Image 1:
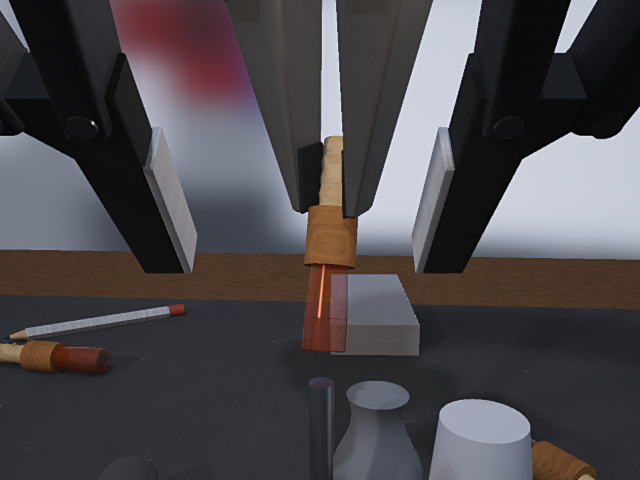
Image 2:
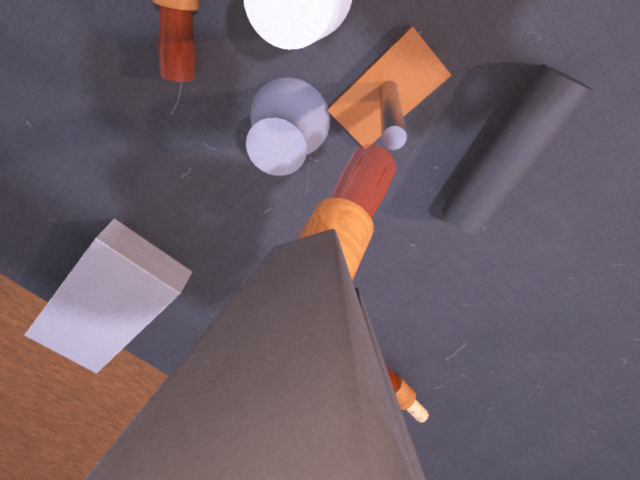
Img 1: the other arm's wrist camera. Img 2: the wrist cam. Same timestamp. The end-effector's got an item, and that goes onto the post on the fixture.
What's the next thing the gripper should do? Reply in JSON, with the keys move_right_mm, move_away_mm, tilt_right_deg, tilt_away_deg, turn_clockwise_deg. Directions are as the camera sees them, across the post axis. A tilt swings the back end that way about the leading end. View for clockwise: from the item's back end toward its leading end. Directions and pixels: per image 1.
{"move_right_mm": -0.8, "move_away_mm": -9.7, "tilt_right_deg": -4, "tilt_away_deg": -20, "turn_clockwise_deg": 0}
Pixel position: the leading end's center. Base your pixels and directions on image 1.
[323, 350]
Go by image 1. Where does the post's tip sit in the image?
[321, 382]
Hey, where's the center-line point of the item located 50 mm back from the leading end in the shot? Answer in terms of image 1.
[332, 222]
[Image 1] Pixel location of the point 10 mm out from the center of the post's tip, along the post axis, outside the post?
[321, 357]
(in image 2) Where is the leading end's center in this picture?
[373, 163]
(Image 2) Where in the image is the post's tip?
[393, 138]
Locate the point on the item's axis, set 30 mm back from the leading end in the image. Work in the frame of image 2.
[346, 216]
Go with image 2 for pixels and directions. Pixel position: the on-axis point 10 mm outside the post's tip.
[395, 148]
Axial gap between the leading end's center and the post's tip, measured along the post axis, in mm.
9 mm
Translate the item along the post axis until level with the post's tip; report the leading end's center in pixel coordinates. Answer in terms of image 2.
[373, 153]
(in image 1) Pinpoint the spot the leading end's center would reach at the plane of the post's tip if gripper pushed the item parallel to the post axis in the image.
[323, 371]
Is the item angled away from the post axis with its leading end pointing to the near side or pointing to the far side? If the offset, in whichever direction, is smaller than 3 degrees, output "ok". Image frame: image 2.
Near side
